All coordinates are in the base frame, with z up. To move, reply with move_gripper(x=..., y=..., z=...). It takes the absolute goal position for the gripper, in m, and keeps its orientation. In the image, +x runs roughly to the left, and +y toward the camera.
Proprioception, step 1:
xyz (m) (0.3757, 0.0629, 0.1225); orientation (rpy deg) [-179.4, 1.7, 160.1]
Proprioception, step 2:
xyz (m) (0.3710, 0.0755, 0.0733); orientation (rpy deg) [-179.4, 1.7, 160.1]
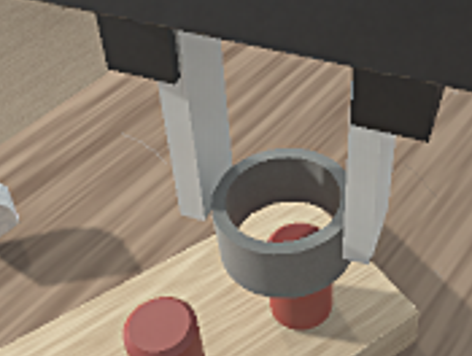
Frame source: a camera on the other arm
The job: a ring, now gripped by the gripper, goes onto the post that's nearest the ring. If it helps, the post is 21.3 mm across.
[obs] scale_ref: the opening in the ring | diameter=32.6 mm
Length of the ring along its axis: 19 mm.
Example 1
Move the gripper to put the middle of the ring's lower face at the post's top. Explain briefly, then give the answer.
Now at (0.3710, 0.0755, 0.0733)
Move by (-0.0028, -0.0066, -0.0097)
x: 0.3710 - 0.0028 = 0.3682
y: 0.0755 - 0.0066 = 0.0689
z: 0.0733 - 0.0097 = 0.0636
Answer: move_gripper(x=0.3682, y=0.0689, z=0.0636)
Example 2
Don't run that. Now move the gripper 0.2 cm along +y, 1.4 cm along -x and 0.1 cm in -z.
move_gripper(x=0.3570, y=0.0775, z=0.0723)
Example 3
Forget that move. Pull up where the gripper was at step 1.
(0.3757, 0.0629, 0.1225)
